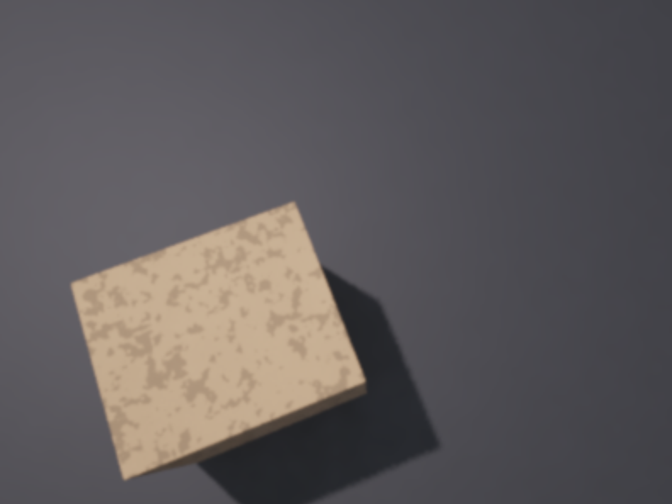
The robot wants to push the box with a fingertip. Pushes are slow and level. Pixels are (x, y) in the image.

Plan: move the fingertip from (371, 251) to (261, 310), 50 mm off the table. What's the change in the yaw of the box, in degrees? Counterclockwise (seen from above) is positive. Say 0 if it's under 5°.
0
